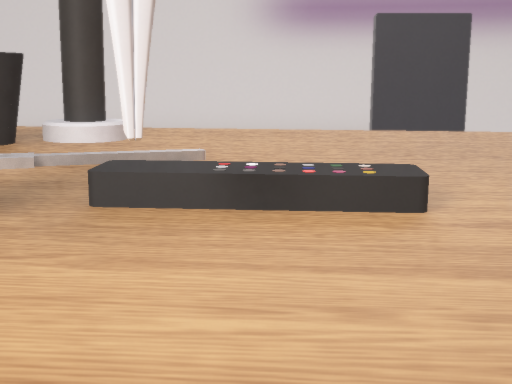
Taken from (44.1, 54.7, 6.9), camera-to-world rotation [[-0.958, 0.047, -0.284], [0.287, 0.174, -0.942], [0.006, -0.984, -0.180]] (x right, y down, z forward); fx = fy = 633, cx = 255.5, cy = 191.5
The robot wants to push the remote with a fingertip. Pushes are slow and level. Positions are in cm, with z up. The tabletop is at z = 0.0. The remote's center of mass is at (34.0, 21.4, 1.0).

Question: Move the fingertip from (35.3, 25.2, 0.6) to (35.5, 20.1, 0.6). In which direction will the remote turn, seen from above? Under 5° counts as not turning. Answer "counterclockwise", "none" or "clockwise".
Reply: clockwise
